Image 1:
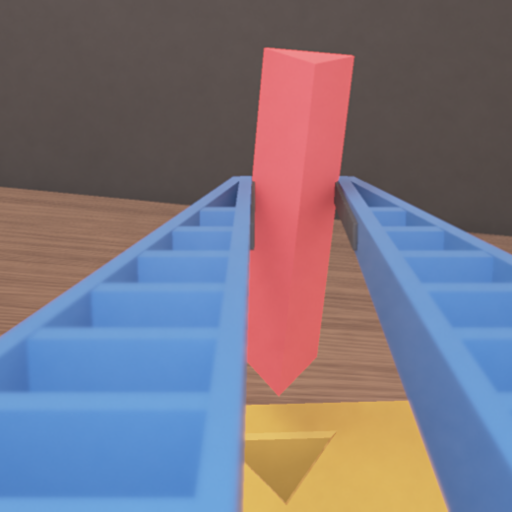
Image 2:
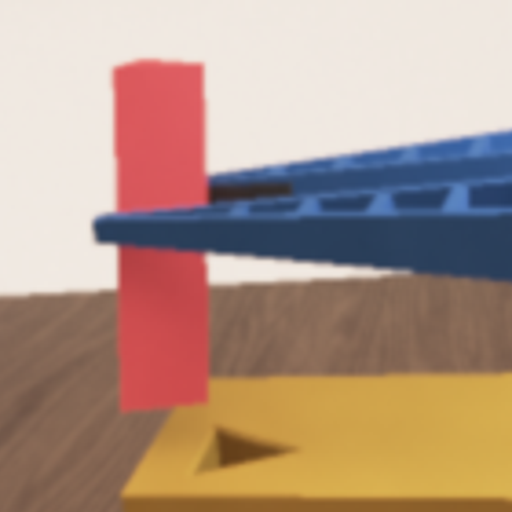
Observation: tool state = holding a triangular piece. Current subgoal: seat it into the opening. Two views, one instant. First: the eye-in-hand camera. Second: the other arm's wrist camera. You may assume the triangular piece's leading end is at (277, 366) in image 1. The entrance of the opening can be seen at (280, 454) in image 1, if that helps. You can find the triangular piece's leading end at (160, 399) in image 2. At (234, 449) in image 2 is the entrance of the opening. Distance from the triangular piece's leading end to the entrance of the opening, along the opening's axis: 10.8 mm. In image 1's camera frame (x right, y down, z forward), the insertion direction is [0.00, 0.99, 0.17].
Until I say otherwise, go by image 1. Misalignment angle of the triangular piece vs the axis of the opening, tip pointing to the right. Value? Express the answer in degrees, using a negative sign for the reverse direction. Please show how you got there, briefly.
Tip at (277, 366)
50 mm back along its center line: (302, 139)
If it were straight, that would be at (278, 133)
The difference has a component of 23.1 px to the right
At about 5.09 px/mm, that's 23.1 / 5.09 = 4.5 mm
Its rear end leans asin(4.5 / 50) = 5° that way, so its tip points to the left
Final answer: -5
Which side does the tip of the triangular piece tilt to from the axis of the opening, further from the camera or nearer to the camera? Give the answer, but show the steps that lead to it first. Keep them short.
Tip at (277, 366)
50 mm back along its center line: (302, 139)
If it were straight, that would be at (278, 133)
The difference has a component of 3.4 px nearer to the camera
At about 0.89 px/mm, that's 3.4 / 0.89 = 3.8 mm
Its rear end leans asin(3.8 / 50) = 4° that way, so its tip points further from the camera
Final answer: further
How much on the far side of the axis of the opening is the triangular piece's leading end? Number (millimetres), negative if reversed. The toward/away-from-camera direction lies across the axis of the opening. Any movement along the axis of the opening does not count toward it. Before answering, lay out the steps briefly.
Image 1: tip at (277, 366), opening at (280, 454)
Image 2: tip at (160, 399), opening at (234, 449)
Let g be the gap along the axis, d the offset away from image 1's camera, and s the offset to the right in image 1
s ≈ -0.6 mm
In image 1 it looks 16.8 mm out along the axis: 0.82 g + 0.57 d = 16.8
In image 2 it looks -13.4 mm across the axis (right is positive): -0.94 d + 0.34 s = -13.4
Solving: g = 10.7 mm, d = 14.0 mm
Final answer: 14.0
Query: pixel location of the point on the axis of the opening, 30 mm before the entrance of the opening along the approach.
(280, 308)
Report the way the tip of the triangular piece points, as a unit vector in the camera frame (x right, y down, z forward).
[-0.09, 0.96, 0.25]
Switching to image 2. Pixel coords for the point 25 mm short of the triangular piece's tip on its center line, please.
(157, 277)
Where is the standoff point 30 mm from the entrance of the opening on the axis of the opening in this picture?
(217, 306)
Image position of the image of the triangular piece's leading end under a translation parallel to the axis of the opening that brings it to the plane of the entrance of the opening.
(166, 448)
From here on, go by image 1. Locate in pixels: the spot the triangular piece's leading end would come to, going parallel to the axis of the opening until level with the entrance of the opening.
(277, 413)
